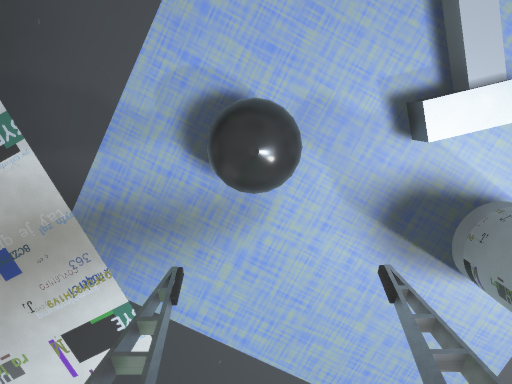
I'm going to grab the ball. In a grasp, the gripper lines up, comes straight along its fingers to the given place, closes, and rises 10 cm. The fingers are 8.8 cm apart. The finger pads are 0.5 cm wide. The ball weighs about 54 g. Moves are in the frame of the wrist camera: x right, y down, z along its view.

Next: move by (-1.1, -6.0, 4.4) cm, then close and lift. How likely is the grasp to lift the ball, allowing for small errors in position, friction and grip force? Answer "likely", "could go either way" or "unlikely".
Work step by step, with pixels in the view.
Open fingertips: (178, 149) and (332, 147)
Their height above the table: 3.5 cm
Way in: clear.
The fingers overlap it by 2.1 cm from their tips.
Width at the pads: 5.3 cm
Once gripped, the pads press on it about 10° from head-on.
Weight: about 54 g
Center of mass: (254, 146)
The pads can hold that.
Answer: likely

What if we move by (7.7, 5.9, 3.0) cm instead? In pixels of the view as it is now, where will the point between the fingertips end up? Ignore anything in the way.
(422, 369)

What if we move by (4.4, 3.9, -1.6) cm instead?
(390, 373)

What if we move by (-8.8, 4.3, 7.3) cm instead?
(137, 312)
